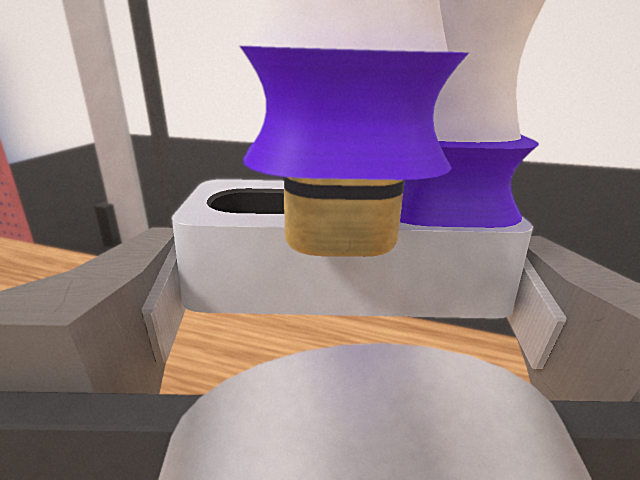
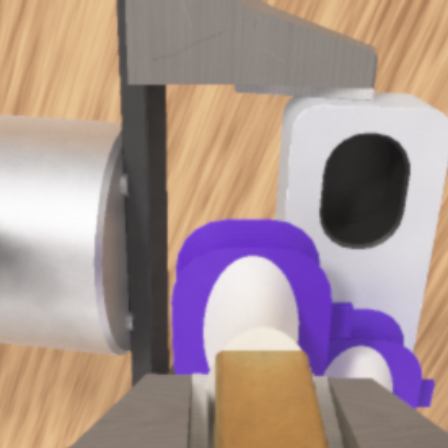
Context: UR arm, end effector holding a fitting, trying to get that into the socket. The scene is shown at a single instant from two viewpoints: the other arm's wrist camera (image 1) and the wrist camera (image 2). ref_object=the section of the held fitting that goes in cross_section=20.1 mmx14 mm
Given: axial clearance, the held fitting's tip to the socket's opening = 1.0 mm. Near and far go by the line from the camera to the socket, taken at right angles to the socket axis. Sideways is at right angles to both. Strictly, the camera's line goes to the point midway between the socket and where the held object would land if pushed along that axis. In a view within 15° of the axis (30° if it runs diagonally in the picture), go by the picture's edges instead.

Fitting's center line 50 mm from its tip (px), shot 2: (256, 385)
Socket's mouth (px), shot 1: (260, 200)
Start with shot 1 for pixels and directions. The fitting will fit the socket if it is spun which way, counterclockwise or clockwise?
clockwise
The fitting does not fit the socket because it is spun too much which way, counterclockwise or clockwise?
counterclockwise
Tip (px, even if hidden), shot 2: (244, 270)
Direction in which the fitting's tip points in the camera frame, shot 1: [-0.03, 0.91, 0.41]
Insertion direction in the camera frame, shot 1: [-0.03, 0.91, 0.40]
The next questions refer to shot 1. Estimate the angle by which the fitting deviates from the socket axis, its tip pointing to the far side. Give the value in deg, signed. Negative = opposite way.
0
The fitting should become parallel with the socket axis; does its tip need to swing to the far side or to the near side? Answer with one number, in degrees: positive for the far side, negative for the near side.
0
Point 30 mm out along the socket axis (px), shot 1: (256, 59)
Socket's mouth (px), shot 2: (364, 193)
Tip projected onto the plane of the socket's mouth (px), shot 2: (244, 269)
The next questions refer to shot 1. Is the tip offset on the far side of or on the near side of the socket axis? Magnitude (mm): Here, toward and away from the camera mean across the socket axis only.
Near side, 25 mm
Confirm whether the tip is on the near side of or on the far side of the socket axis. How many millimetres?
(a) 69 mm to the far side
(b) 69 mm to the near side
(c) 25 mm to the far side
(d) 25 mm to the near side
d
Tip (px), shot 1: (340, 240)
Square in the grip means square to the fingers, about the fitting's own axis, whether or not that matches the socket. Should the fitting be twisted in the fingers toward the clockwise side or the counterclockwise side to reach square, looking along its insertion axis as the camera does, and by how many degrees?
the clockwise side, 2 degrees
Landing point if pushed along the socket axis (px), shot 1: (340, 245)
